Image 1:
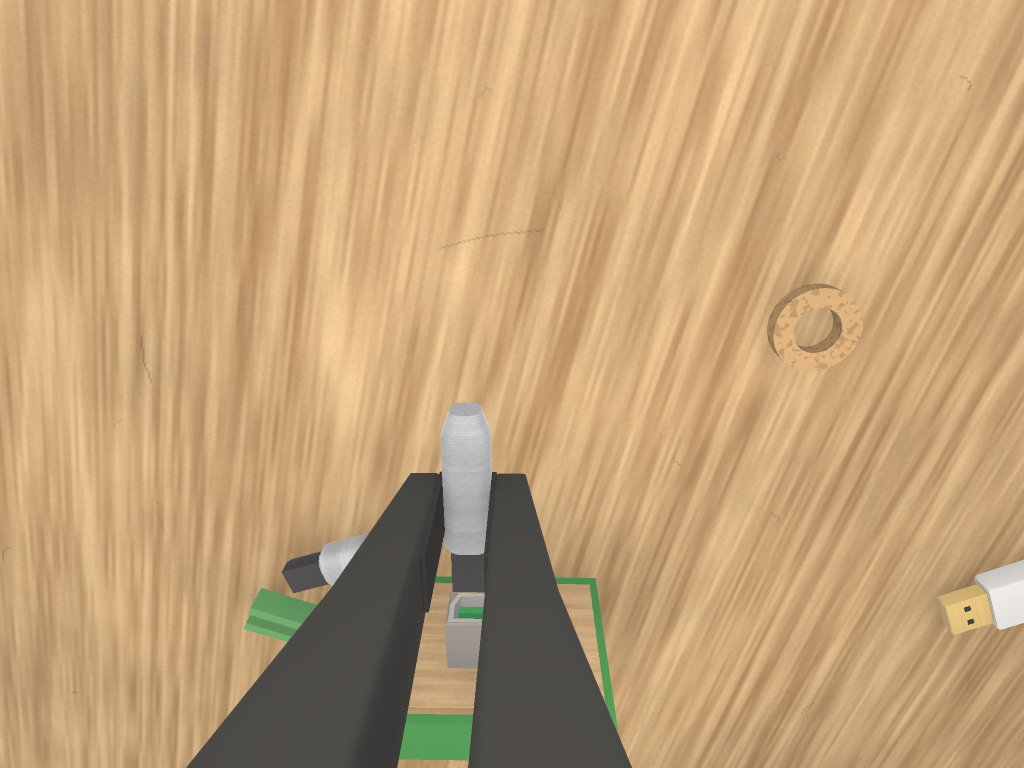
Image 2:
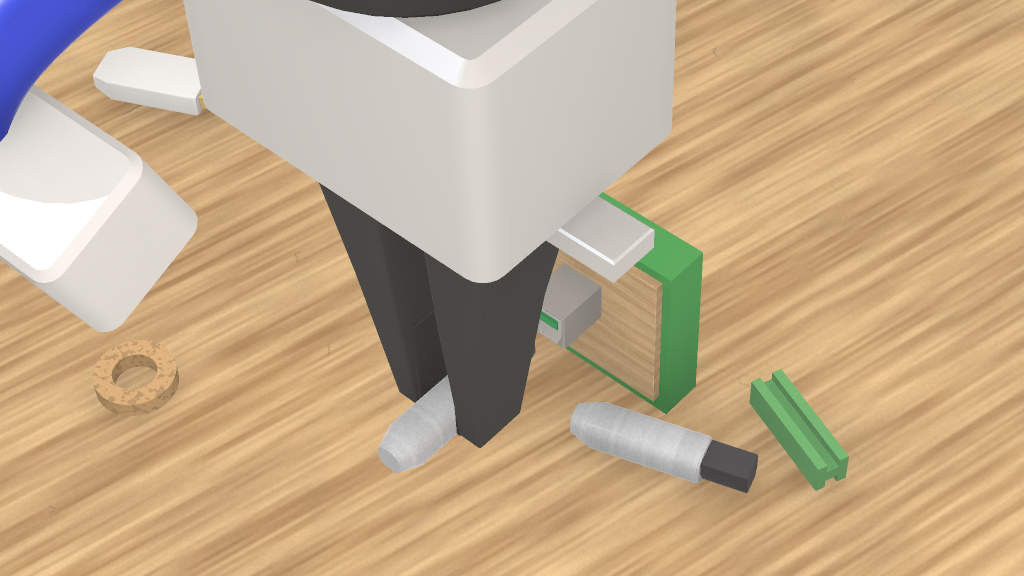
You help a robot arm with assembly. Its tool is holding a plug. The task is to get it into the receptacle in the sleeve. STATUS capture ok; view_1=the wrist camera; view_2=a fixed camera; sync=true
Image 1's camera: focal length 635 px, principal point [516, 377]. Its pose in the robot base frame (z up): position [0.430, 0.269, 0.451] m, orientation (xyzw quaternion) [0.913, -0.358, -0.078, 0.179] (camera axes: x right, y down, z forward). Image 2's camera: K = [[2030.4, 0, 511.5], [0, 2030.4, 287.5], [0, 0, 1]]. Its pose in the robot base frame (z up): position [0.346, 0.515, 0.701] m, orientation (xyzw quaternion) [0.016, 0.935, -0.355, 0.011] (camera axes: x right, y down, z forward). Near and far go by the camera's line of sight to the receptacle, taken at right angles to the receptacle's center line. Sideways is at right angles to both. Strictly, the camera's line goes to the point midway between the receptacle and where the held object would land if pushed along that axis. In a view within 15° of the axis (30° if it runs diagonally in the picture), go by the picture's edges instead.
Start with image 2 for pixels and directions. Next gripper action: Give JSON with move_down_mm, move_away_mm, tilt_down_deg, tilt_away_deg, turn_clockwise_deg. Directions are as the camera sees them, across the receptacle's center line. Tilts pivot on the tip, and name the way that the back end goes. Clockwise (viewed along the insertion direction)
{"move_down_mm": 0.1, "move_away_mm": 0.1, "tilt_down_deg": 0, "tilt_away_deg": 0, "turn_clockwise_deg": 0}
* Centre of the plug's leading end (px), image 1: [470, 582]
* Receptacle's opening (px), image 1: [471, 607]
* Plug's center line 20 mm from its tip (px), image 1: [468, 513]
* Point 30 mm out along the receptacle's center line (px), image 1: [468, 504]
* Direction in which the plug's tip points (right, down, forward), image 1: [0.00, 0.92, 0.38]
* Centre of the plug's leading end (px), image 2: [523, 341]
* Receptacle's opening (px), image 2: [545, 323]
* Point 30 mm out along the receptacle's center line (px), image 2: [461, 397]
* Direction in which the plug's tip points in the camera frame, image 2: [0.67, -0.57, 0.48]
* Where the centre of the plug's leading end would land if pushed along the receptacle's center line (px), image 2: [545, 322]
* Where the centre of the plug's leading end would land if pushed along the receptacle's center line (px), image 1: [471, 607]
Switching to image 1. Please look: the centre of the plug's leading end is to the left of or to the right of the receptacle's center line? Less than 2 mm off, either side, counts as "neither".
neither
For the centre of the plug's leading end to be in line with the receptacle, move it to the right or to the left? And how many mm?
0.0 mm
